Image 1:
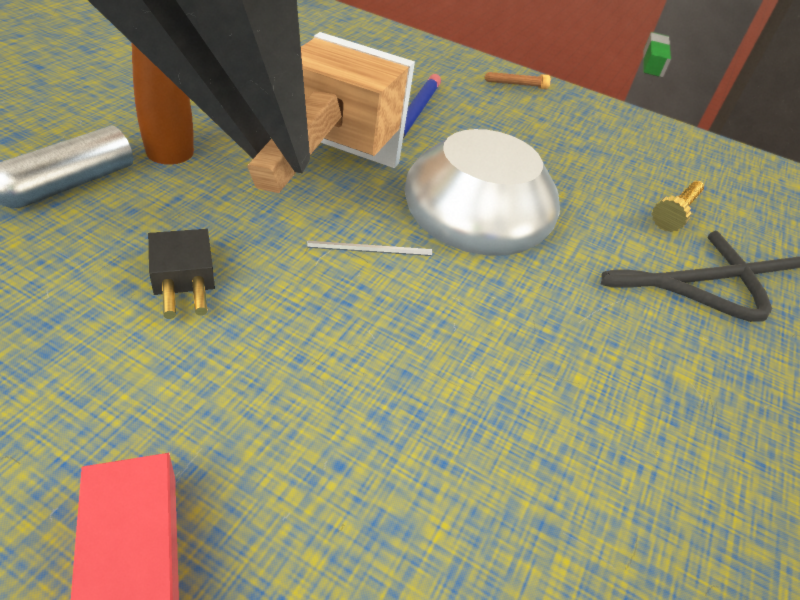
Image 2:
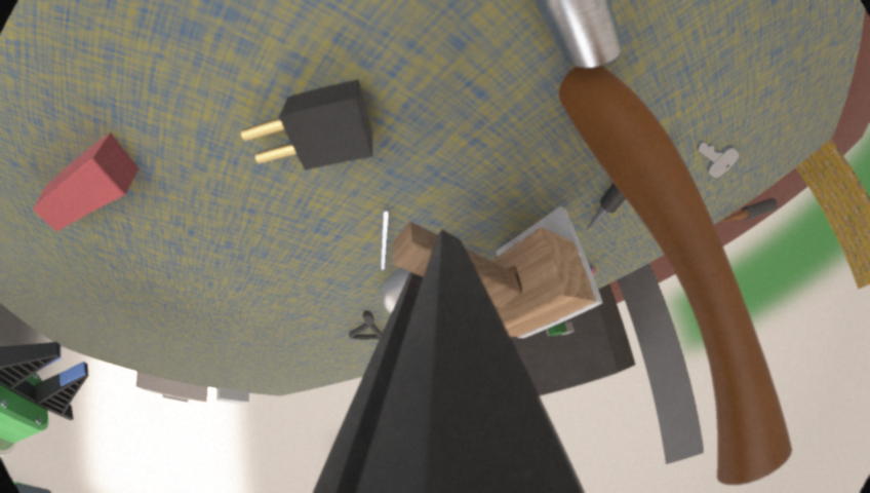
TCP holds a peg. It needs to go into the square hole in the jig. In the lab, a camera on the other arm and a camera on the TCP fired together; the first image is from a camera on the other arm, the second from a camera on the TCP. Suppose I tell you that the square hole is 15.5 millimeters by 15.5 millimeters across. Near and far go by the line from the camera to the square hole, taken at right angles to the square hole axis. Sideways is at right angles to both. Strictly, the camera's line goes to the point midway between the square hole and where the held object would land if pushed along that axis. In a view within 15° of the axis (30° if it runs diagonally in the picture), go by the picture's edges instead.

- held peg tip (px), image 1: [327, 104]
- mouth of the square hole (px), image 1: [329, 109]
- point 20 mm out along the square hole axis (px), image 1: [309, 126]
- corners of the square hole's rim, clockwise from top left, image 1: [315, 90], [344, 100], [341, 128], [314, 119]
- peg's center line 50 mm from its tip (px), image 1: [274, 166]
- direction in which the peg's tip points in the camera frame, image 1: [0.41, -0.73, 0.54]
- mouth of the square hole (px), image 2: [507, 284]
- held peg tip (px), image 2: [507, 290]
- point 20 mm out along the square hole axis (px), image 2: [478, 278]
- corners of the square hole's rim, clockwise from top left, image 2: [493, 277], [515, 263], [523, 292], [499, 305]
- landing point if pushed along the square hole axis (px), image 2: [509, 290]
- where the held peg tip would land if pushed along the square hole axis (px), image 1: [328, 103]
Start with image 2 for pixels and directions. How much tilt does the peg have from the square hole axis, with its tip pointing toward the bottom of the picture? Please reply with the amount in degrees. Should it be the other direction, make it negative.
10.0
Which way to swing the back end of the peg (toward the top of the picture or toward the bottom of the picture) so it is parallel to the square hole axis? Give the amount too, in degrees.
down, 10.0°
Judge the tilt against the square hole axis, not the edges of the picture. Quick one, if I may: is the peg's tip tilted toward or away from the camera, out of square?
Toward
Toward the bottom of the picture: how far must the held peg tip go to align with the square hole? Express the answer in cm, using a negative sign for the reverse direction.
-0.27
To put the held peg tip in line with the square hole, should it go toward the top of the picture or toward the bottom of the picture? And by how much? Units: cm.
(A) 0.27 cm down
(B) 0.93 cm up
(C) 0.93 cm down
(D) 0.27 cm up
D
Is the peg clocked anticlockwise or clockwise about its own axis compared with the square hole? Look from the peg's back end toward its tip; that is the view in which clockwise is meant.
anticlockwise
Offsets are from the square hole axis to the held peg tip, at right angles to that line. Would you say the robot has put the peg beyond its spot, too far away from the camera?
No
